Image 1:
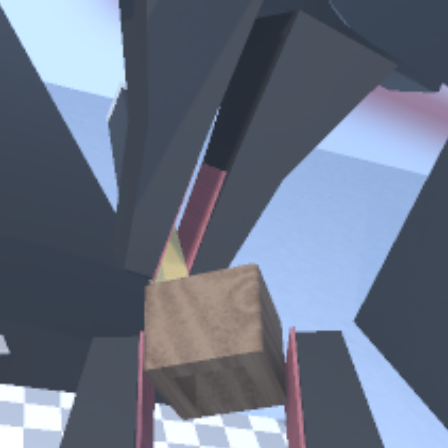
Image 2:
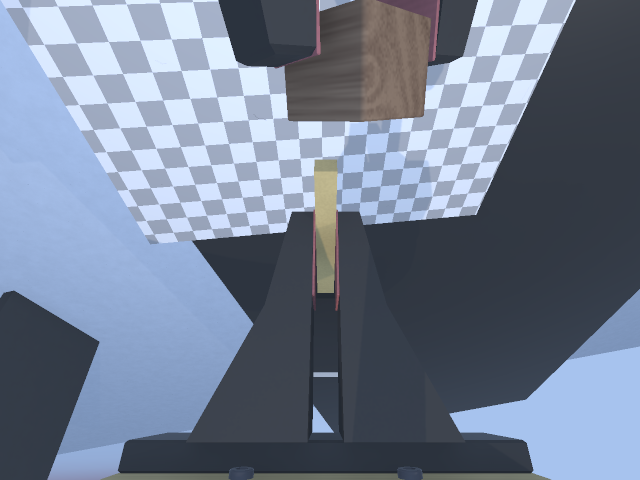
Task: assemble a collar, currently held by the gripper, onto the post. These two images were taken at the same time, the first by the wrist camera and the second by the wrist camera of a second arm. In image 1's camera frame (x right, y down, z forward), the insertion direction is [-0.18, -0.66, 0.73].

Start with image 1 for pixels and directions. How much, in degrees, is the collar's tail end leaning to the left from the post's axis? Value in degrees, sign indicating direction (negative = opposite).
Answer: 11
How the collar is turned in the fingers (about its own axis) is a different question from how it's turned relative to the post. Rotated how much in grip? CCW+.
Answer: +16°
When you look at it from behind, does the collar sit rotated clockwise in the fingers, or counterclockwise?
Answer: counterclockwise
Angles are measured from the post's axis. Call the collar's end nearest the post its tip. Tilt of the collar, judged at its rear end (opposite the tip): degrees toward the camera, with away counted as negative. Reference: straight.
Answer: -19°
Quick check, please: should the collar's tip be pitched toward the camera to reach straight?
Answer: No
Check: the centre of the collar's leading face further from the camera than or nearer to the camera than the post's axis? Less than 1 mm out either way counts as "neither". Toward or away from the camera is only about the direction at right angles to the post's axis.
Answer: nearer
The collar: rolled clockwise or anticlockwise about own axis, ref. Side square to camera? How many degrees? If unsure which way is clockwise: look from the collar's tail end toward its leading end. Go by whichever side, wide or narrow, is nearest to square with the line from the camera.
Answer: anticlockwise, 16°
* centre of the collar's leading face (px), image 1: [216, 305]
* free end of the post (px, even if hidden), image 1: [179, 326]
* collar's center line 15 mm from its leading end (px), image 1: [218, 385]
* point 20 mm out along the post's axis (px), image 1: [193, 391]
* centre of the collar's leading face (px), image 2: [355, 119]
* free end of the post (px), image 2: [325, 165]
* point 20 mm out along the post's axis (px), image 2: [325, 90]
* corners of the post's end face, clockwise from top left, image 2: [314, 159], [336, 159], [337, 171], [314, 171]
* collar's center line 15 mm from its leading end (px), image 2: [356, 25]
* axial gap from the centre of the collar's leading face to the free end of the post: 21.8 mm
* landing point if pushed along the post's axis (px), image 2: [349, 210]
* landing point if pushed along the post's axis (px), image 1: [196, 238]
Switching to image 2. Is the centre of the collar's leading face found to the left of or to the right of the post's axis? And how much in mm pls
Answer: right, 6.4 mm
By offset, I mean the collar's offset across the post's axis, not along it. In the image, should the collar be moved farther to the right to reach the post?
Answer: No
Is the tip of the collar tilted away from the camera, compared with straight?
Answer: No
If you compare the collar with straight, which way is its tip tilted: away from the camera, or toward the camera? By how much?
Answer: Toward the camera, 22 degrees
